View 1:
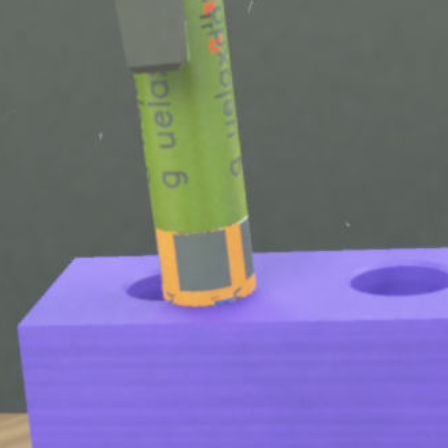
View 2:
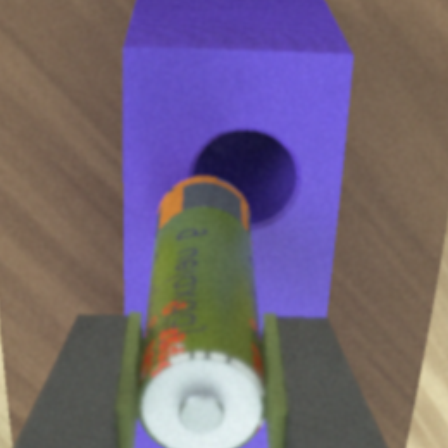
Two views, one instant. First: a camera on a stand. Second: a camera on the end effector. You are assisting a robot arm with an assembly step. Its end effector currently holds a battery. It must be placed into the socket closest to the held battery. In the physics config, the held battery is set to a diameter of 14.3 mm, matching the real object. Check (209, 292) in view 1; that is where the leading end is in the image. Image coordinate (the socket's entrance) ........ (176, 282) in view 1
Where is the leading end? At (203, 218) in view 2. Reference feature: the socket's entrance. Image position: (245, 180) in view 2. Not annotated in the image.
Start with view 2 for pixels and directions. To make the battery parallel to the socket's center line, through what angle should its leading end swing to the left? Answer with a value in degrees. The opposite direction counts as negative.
0

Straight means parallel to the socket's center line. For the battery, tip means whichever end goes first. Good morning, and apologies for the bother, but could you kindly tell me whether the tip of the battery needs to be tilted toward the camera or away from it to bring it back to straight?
Toward

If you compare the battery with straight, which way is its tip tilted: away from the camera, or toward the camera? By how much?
Away from the camera, 2 degrees

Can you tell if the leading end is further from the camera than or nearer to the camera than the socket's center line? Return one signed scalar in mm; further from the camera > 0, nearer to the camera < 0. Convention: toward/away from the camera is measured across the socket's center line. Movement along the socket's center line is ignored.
5.9

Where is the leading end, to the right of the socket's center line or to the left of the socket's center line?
left

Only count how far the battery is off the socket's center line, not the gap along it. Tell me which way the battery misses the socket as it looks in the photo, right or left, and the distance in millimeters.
Left, 6.7 millimeters
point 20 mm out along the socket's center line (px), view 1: (165, 160)
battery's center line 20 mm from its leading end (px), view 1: (194, 166)
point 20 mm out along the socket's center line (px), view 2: (251, 242)
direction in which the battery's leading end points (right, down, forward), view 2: [0.00, -0.44, 0.90]
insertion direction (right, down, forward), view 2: [-0.01, -0.47, 0.88]
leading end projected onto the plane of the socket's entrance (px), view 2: (203, 217)
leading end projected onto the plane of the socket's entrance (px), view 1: (210, 294)

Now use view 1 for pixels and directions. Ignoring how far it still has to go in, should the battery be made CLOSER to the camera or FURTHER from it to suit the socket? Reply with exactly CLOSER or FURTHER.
FURTHER

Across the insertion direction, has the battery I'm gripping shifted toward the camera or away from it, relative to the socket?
It has shifted toward the camera.
